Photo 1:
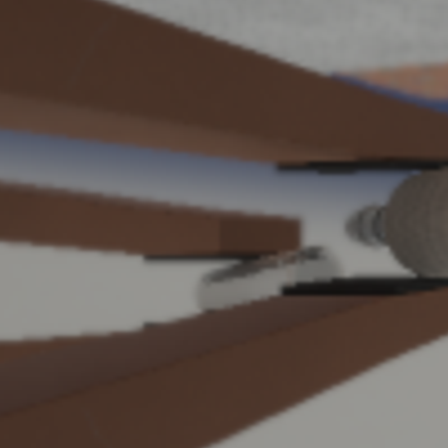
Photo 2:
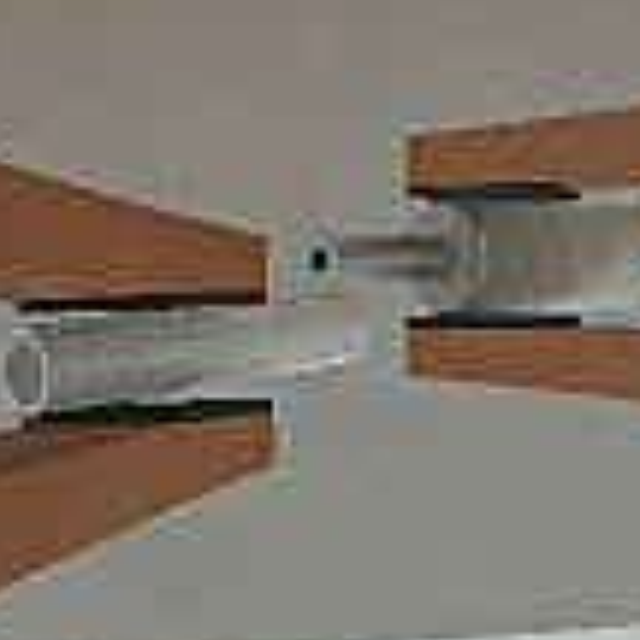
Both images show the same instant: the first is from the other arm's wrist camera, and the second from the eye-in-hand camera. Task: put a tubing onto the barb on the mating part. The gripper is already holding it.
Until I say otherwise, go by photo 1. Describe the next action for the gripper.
Tilt the tubing's rear end 5° toward the top of the picture, pivoting on its leading end. Shift the tubing 7 mm toward the top of the picture and 6 mm to the far side. Then slide it straight on.
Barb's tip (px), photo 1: x=360, y=227
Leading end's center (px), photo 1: x=317, y=276
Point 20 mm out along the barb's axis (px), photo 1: x=303, y=229
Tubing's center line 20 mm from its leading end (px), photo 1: x=266, y=286
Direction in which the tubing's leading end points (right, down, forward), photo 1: [0.55, -0.11, -0.83]
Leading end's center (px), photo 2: x=346, y=321
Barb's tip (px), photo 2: x=318, y=260
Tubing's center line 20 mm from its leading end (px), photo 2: x=202, y=344
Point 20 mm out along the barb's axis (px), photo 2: x=178, y=262
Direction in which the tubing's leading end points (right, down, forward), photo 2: [0.70, -0.12, 0.70]
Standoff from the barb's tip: 2 mm
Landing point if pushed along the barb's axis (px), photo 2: x=358, y=320
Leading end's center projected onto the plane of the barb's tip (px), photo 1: x=322, y=276
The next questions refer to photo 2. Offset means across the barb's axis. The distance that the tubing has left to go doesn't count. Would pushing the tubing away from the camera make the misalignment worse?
No
